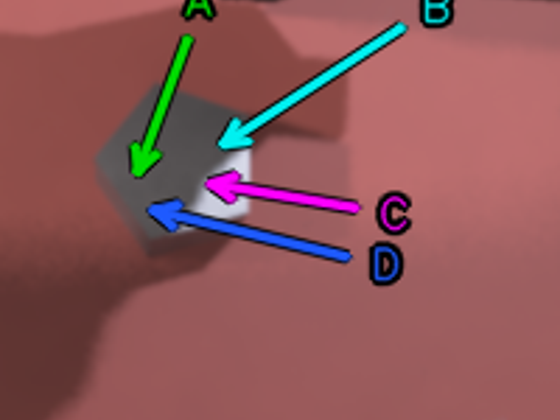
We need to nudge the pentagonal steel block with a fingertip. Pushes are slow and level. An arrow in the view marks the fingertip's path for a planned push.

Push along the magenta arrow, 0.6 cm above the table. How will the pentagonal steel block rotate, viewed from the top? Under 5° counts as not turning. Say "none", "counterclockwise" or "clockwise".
none
